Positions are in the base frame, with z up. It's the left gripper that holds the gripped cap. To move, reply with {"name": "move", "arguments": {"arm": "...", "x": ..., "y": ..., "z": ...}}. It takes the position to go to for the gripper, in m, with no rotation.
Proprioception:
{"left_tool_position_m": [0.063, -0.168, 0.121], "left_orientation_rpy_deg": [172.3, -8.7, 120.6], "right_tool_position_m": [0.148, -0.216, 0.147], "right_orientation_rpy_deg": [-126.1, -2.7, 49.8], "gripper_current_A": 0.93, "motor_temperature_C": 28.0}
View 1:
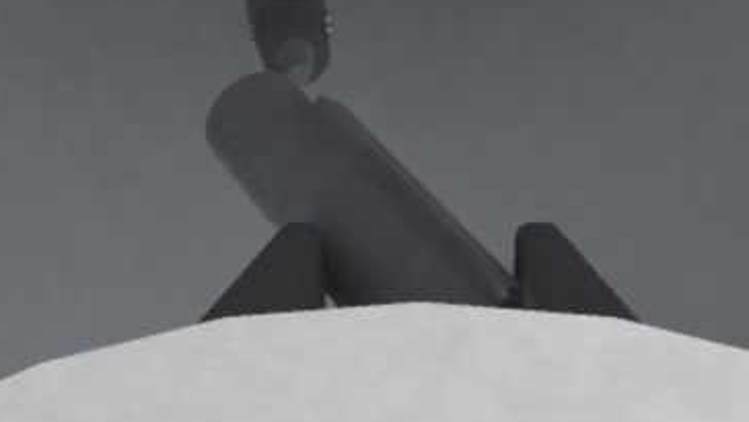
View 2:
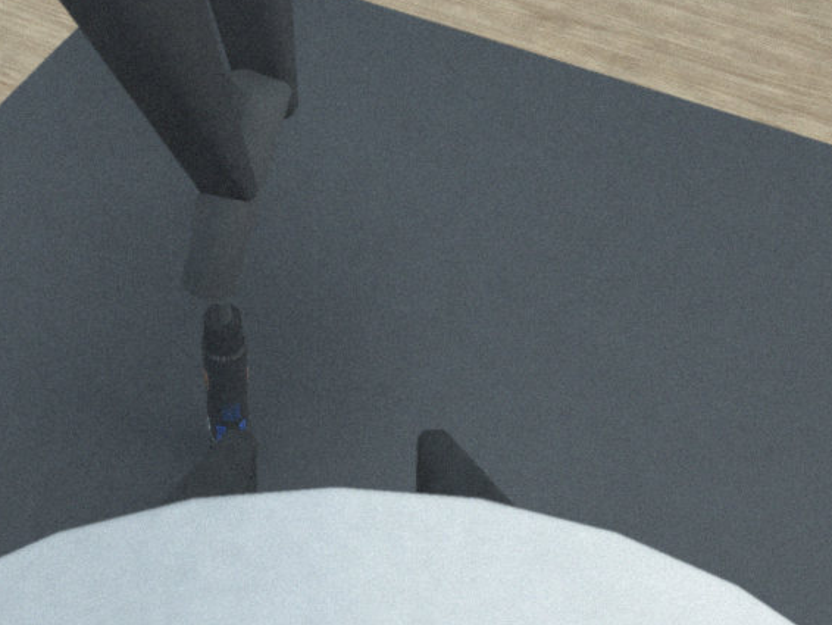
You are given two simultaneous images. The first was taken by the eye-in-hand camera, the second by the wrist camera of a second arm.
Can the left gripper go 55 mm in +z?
{"name": "move", "arguments": {"arm": "left", "x": 0.063, "y": -0.168, "z": 0.176}}
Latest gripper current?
0.93 A
